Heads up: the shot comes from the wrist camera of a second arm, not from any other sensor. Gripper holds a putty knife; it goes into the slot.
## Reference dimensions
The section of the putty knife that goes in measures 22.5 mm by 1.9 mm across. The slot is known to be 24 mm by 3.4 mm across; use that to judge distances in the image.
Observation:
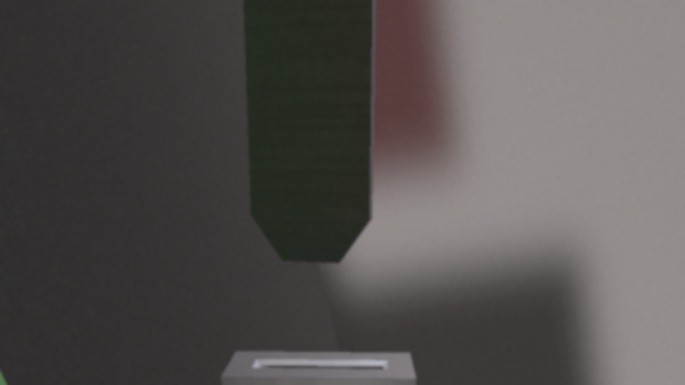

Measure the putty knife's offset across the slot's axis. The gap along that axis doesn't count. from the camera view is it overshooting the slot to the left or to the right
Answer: to the left
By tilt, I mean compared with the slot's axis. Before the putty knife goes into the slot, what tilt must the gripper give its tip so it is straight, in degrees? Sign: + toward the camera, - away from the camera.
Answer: -3°
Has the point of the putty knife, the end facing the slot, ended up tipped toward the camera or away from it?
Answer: Toward the camera
